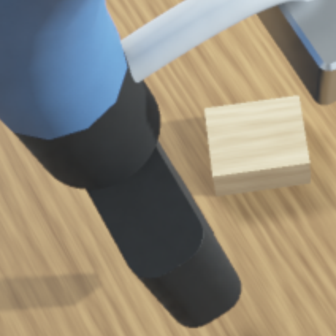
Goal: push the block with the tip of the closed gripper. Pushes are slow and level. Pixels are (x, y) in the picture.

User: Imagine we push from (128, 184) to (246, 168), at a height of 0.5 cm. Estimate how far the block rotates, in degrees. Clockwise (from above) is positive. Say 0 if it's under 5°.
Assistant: -23

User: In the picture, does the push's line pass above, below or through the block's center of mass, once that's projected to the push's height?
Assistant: Below it
